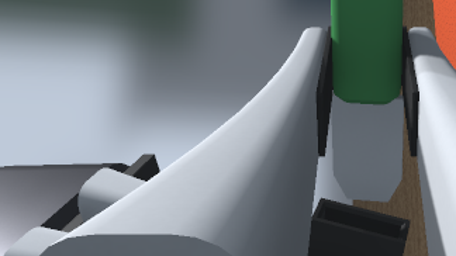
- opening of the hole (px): (361, 219)
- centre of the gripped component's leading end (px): (367, 199)
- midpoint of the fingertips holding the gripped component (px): (367, 52)
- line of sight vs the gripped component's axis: 53 degrees
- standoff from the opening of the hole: 3.2 mm
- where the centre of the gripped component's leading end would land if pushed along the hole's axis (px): (366, 208)

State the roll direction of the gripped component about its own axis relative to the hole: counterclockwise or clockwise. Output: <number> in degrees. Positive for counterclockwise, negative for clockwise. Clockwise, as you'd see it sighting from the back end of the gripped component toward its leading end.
5

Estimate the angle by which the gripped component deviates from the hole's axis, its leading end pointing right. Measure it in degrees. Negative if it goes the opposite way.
8

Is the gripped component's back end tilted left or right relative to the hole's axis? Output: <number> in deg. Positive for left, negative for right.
8

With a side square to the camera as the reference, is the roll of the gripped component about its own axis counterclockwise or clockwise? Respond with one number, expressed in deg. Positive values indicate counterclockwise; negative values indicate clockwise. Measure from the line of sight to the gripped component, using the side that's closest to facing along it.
-7

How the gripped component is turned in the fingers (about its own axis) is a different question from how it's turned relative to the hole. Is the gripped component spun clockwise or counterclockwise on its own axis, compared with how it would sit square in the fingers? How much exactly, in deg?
clockwise, 7 degrees

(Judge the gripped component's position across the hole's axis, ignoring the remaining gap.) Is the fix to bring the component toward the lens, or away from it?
Toward the lens, 4.9 mm.

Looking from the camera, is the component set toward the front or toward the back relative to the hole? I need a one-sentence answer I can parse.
It is set toward the back.
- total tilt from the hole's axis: 8 degrees
